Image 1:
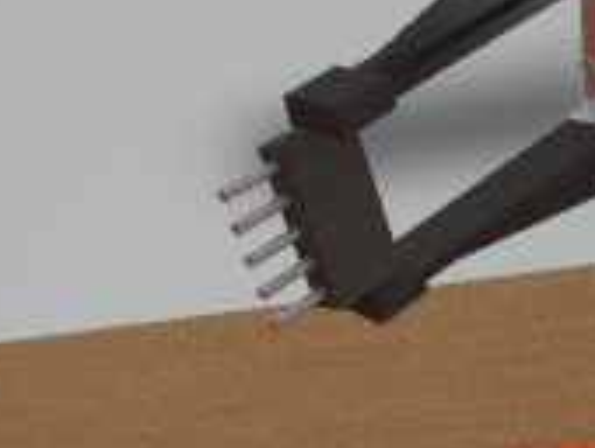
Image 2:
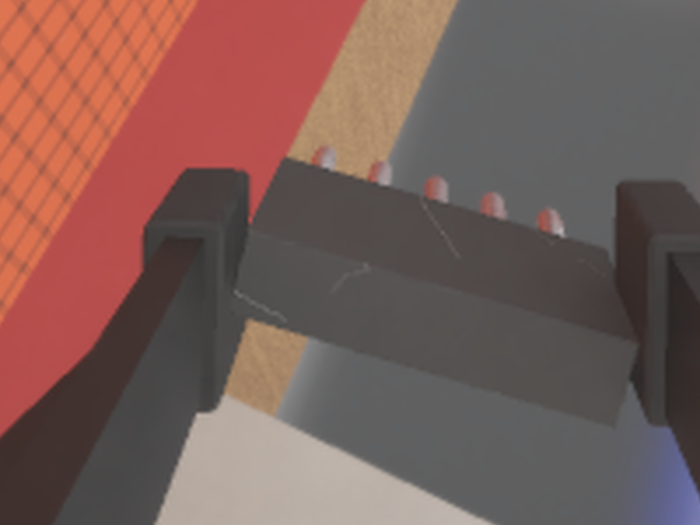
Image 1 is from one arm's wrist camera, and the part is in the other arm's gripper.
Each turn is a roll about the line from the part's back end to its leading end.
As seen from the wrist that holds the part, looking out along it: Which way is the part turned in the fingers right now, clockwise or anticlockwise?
Clockwise

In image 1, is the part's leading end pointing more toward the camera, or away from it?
Toward

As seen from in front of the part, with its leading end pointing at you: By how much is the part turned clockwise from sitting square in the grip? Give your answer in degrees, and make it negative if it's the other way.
-13.7
